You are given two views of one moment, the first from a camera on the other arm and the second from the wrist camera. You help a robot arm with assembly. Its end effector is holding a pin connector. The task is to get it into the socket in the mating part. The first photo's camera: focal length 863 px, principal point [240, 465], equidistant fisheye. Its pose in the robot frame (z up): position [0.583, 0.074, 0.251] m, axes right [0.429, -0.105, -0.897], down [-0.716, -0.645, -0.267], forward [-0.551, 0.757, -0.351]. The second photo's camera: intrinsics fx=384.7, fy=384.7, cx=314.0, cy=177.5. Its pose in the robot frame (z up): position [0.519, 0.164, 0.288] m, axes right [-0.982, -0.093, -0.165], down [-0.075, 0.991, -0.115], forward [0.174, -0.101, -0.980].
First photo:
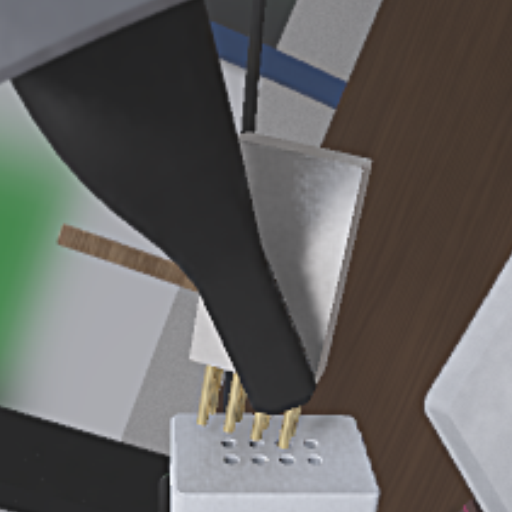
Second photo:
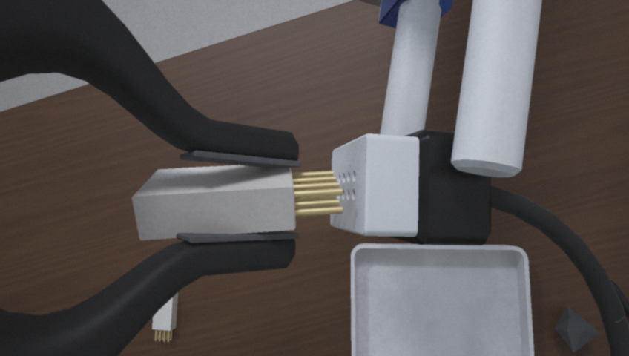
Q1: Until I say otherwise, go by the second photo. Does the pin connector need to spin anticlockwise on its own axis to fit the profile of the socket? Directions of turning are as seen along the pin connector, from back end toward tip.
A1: yes
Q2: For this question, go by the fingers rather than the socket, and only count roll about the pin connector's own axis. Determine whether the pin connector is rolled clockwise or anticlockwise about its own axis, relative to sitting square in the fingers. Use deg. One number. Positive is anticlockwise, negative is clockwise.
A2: -22
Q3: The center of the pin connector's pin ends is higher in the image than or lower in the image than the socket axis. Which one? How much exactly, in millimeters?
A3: lower, 1.0 mm
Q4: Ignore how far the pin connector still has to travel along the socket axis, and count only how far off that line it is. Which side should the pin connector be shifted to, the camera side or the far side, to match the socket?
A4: The far side, 3.4 mm.
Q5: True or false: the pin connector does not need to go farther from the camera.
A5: False
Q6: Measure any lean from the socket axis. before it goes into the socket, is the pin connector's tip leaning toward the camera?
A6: yes
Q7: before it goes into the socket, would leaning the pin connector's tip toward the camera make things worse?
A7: yes
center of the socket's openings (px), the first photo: [271, 451]
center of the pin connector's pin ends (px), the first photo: [246, 428]
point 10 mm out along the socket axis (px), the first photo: [278, 382]
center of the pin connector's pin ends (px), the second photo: [337, 190]
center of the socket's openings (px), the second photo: [345, 186]
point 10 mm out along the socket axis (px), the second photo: [297, 184]
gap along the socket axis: 2.7 mm
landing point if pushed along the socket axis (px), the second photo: [350, 191]
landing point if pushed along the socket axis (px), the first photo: [244, 446]
